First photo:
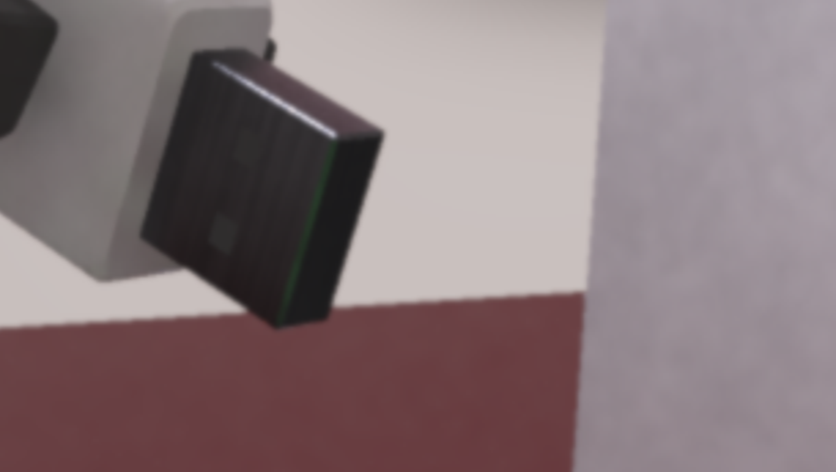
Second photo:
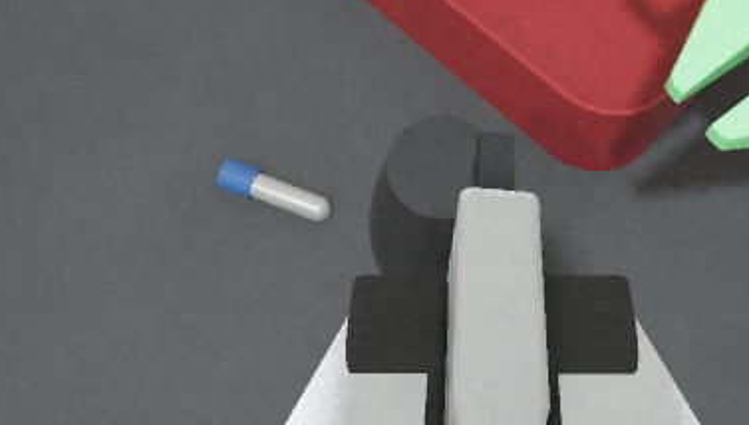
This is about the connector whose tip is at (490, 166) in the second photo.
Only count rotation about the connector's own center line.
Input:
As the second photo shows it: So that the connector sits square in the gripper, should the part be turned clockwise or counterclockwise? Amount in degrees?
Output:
Counterclockwise, 7 degrees
